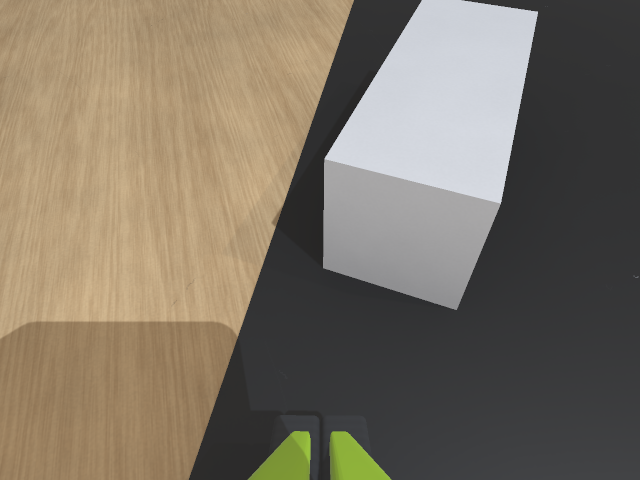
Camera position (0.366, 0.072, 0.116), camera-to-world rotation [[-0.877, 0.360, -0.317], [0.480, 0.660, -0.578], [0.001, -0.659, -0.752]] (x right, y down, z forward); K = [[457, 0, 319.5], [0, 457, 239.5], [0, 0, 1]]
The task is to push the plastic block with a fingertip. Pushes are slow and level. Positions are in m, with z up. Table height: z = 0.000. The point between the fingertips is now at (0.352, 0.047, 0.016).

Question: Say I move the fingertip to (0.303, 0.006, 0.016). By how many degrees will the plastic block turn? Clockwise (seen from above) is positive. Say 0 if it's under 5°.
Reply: 0

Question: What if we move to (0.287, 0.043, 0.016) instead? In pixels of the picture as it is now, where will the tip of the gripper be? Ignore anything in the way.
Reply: (537, 310)
